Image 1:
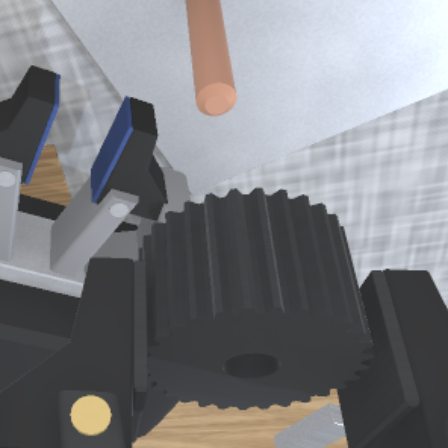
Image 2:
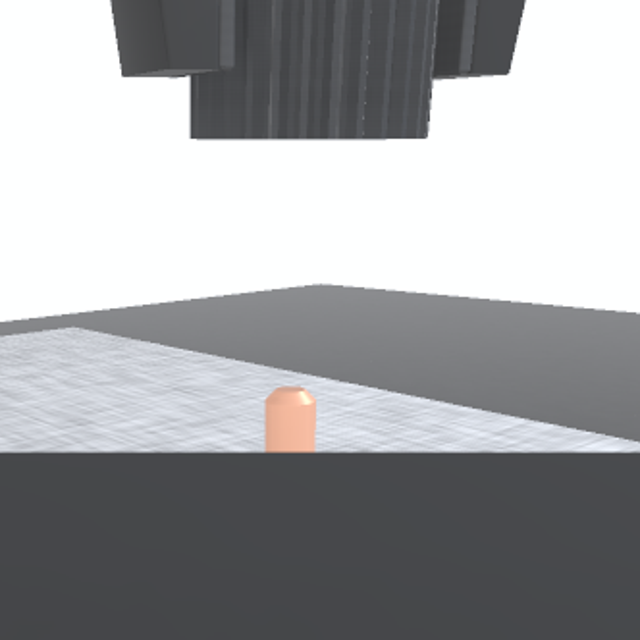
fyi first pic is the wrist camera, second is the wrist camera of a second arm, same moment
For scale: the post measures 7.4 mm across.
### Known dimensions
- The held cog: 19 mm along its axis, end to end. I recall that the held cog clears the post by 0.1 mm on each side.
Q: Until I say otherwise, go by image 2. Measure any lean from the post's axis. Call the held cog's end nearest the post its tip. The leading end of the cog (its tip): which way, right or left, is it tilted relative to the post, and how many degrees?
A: Left, 1.8°
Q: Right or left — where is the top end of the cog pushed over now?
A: It is pushed over to the right.
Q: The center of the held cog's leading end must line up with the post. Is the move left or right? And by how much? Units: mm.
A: Left, 1.9 mm
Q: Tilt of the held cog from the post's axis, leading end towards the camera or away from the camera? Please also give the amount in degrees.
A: Away, 3.2°
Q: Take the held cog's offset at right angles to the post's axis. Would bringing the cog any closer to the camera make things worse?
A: Yes
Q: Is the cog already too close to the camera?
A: Yes
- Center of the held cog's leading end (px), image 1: x=238, y=255
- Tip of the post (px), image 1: x=216, y=105
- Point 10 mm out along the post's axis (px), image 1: x=221, y=140
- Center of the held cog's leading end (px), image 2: x=307, y=138
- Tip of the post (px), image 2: x=290, y=389
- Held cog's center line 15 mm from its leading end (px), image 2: x=312, y=11
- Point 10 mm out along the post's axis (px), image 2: x=290, y=320
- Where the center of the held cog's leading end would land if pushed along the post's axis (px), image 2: x=303, y=392
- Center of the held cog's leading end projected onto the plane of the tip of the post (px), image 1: x=219, y=116
